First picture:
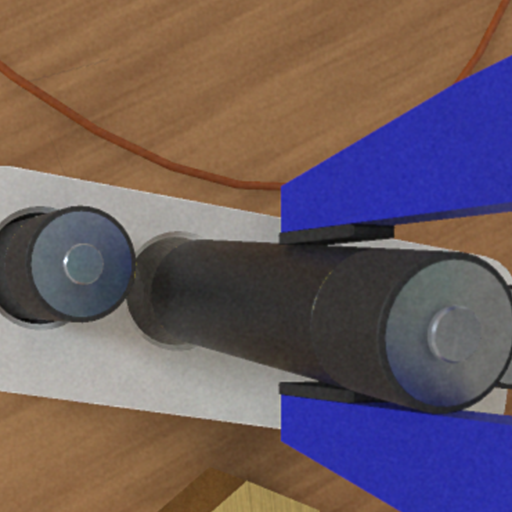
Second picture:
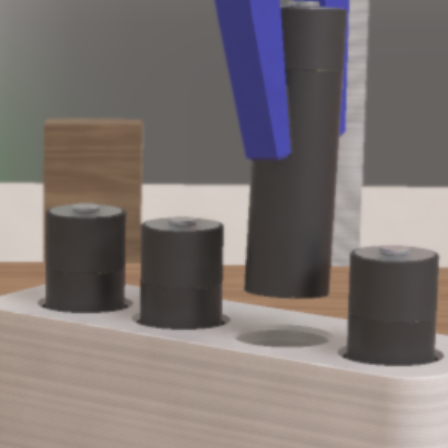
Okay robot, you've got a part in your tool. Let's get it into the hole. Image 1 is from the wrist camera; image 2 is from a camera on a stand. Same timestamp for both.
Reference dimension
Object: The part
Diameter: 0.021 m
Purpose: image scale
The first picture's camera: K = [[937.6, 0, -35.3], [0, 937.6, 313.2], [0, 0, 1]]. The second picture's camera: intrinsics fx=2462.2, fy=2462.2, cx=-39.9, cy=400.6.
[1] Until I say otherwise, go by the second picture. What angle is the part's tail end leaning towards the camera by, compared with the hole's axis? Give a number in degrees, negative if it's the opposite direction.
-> -4
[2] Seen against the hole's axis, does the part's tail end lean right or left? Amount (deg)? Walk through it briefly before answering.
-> Tip at [286, 293]
50 mm back along its center line: [298, 89]
If it were straight, that would be at [292, 91]
The difference has a component of 6.5 px right
At about 4.16 px/mm, that's 6.5 / 4.16 = 1.6 mm
Its tail end leans asin(1.6 / 50) = 2° that way, so its tip points left
Answer: right, 2 degrees
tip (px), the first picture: [199, 291]
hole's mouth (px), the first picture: [178, 291]
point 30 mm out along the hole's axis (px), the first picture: [251, 290]
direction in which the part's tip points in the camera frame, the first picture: [-0.22, -0.10, 0.97]
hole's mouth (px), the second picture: [282, 335]
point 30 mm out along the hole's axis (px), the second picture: [285, 216]
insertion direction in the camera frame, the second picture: [0.01, 0.97, 0.25]
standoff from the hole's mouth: 10.8 mm
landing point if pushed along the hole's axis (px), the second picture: [285, 335]
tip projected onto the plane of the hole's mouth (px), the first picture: [175, 291]
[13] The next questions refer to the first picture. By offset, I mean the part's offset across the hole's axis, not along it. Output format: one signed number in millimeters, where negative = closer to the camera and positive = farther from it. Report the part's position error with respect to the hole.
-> -0.7
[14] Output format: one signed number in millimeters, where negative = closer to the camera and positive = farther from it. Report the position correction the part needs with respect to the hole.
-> 0.7
